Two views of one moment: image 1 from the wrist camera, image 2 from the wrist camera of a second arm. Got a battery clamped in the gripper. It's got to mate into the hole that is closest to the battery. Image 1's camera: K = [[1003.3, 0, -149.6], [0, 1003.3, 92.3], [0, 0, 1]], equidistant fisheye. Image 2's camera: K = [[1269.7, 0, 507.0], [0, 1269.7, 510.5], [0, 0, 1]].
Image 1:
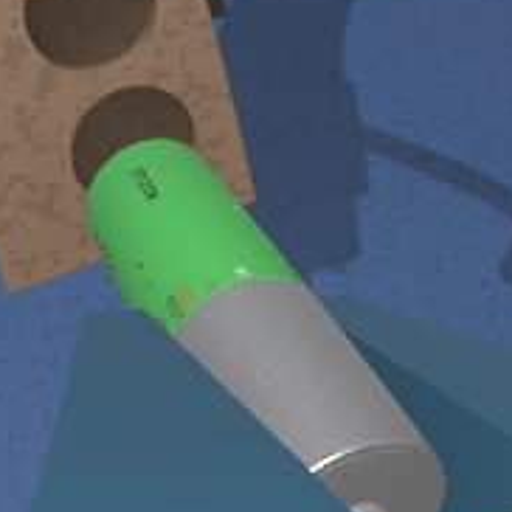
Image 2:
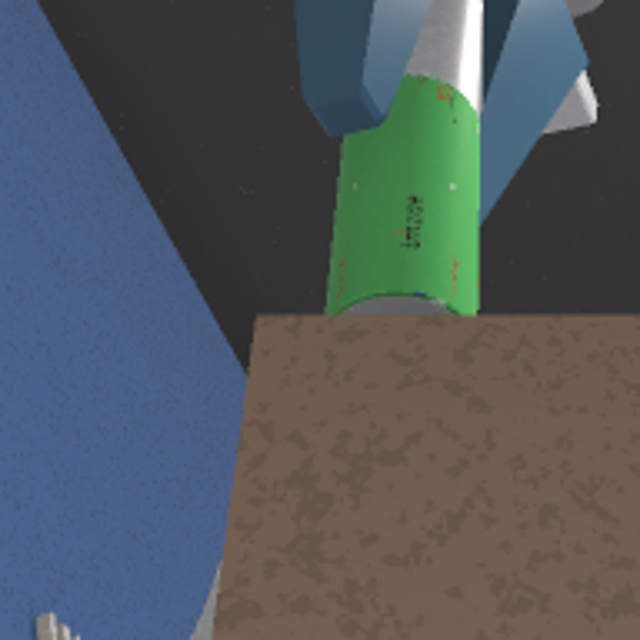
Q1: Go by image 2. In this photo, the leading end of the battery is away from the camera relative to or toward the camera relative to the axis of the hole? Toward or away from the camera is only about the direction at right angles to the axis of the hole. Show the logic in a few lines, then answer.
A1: Image 2: tip at (400, 344), hole at (421, 408)
Image 1: tip at (150, 200), hole at (134, 147)
Let g be the gap along the axis, d the offset away from image 2's camera, and s the offset to the right in image 2
s ≈ -2.9 mm
In image 2 it looks 7.5 mm out along the axis: 0.8 g - 0.6 d - 0.01 s = 7.5
In image 1 it looks -2.4 mm across the axis (right is positive): -0.98 d + 0.2 s = -2.4
Solving: g = 10.7 mm, d = 1.9 mm
Answer: away
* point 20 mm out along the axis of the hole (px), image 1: (175, 207)
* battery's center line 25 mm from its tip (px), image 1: (209, 292)
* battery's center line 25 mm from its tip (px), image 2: (408, 195)
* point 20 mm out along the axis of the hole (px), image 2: (427, 277)
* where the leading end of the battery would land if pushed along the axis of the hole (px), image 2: (395, 416)
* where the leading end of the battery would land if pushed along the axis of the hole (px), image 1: (130, 169)
